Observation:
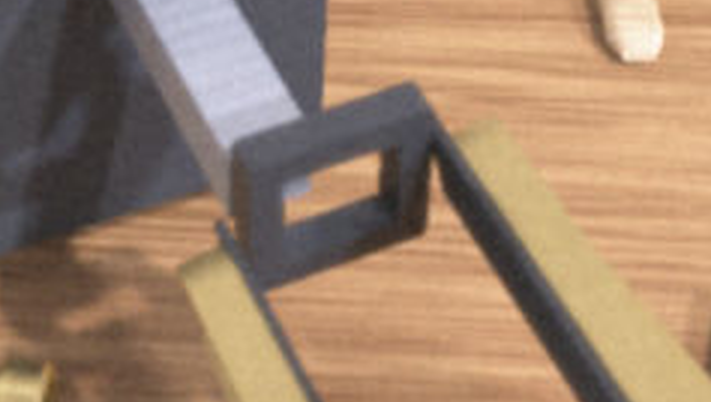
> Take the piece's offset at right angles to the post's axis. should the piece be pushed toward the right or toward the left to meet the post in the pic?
toward the left
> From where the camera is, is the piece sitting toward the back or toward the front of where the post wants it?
back
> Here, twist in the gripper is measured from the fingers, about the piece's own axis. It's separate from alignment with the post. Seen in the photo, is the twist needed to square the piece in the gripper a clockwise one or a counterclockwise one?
It's a counterclockwise twist.
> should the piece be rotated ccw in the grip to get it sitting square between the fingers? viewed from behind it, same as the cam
yes
